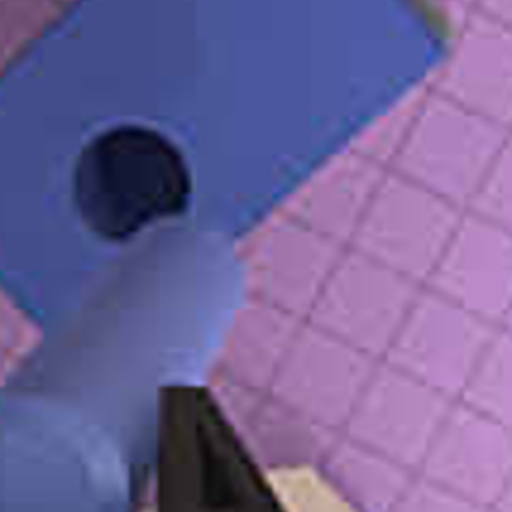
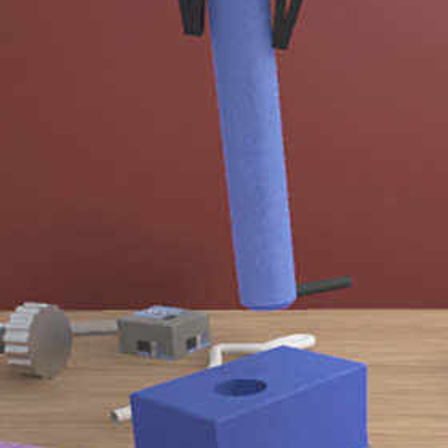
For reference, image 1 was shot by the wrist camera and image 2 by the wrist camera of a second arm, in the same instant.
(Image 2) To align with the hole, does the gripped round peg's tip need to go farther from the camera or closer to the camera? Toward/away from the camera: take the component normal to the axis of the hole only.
farther
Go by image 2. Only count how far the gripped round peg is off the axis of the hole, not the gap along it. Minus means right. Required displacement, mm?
9.2 mm
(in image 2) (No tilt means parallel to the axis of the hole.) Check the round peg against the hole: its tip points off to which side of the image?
Right
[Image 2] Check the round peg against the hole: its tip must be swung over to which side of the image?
Left
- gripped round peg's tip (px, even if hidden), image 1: (183, 276)
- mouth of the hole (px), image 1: (130, 186)
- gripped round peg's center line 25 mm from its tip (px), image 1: (150, 323)
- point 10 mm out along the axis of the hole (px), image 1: (121, 199)
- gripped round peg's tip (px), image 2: (269, 306)
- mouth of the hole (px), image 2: (240, 387)
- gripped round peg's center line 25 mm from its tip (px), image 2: (259, 214)
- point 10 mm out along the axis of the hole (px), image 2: (238, 354)
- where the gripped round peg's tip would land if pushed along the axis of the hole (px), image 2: (273, 392)
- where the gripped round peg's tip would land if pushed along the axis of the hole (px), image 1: (201, 235)
